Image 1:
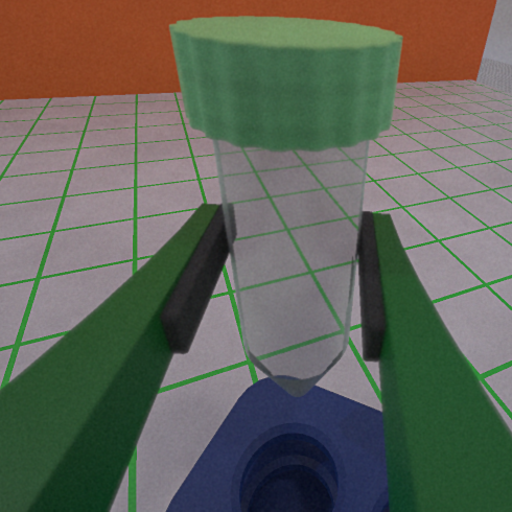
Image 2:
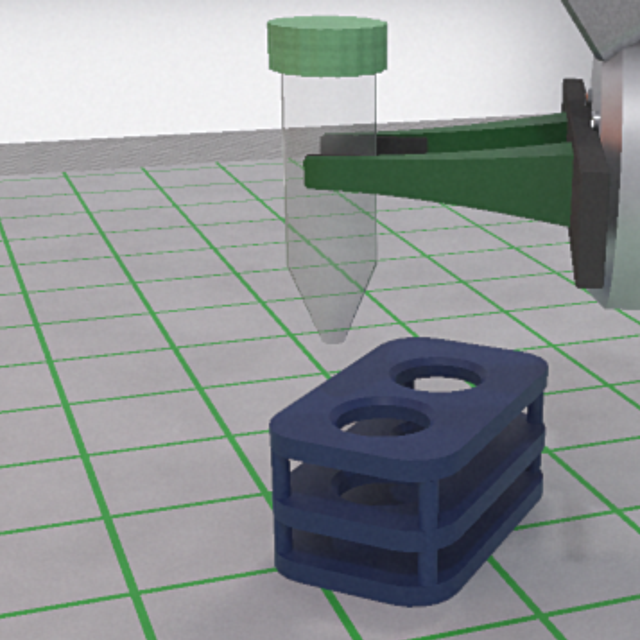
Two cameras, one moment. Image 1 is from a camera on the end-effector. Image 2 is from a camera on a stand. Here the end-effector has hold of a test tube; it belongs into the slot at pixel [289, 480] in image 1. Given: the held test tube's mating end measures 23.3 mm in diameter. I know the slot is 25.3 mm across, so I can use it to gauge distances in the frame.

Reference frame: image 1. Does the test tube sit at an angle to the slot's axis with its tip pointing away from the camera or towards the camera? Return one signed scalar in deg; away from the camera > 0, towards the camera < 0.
0

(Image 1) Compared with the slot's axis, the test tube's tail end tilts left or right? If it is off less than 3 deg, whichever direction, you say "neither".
neither

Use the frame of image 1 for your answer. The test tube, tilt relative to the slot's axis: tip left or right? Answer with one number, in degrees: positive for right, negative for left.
0

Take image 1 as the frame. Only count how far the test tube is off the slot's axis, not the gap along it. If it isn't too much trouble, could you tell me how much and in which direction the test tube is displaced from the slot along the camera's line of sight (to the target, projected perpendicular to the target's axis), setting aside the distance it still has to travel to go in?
13.0 mm away from the camera
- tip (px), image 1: (298, 386)
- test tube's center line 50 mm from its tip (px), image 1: (295, 224)
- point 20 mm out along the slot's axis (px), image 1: (288, 441)
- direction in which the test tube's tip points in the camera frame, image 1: [-0.06, 0.82, 0.56]
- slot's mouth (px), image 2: (383, 415)
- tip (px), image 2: (333, 340)
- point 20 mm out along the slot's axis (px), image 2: (383, 345)
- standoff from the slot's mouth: 20.4 mm
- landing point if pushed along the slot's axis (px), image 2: (334, 412)
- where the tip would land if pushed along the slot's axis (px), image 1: (298, 427)

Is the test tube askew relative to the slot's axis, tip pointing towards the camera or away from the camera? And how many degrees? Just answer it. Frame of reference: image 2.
0 deg
